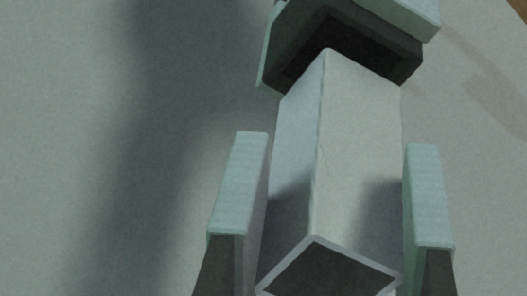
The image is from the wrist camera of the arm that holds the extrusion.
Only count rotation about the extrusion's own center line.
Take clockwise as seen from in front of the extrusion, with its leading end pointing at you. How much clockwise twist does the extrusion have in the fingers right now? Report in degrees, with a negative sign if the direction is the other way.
-30.7
